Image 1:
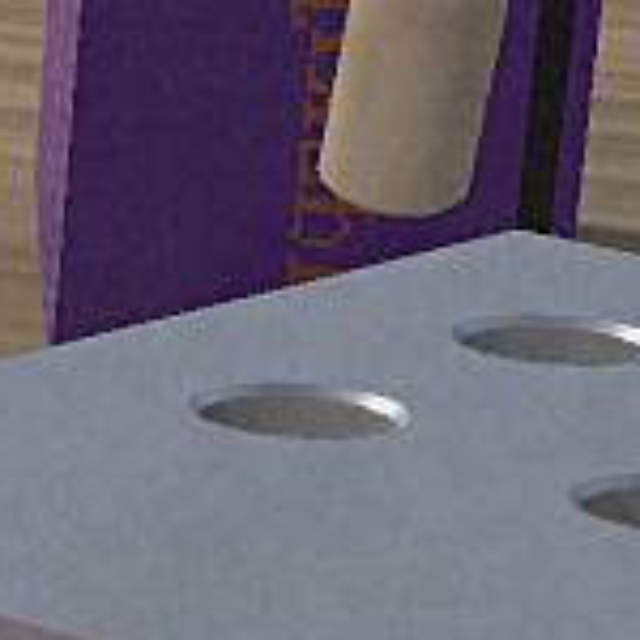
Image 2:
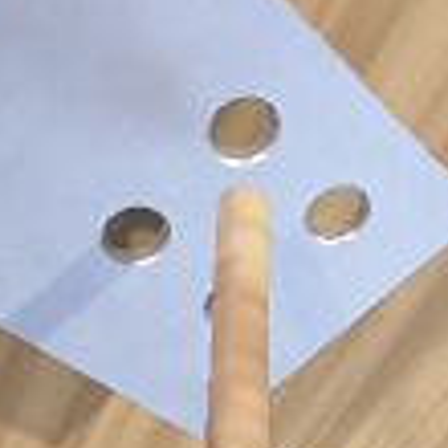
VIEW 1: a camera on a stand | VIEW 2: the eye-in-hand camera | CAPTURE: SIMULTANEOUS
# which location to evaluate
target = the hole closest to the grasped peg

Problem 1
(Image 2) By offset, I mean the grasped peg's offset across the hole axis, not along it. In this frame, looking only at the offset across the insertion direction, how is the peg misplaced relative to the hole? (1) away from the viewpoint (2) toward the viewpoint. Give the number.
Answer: 1
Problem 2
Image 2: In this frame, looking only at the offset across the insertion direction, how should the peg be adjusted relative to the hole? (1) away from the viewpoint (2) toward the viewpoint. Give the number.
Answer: 2
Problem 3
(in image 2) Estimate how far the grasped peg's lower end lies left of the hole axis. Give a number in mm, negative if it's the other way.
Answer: +3.1
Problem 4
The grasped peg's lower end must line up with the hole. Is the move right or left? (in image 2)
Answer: right
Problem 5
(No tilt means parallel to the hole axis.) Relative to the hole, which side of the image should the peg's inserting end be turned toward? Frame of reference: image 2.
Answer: Left
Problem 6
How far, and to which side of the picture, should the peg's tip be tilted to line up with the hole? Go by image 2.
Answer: 15° to the left
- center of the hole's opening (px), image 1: (299, 410)
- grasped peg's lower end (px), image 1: (392, 183)
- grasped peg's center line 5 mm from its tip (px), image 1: (415, 69)
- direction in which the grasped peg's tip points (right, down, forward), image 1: [-0.04, 0.78, 0.62]
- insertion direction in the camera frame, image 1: [-0.01, 0.92, 0.39]
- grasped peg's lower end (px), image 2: (244, 204)
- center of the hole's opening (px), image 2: (243, 132)
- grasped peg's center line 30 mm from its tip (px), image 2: (237, 406)
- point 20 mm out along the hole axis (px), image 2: (291, 242)
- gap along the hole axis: 9.9 mm
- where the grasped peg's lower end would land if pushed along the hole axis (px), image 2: (223, 152)
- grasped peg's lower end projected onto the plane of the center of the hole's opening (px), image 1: (367, 426)
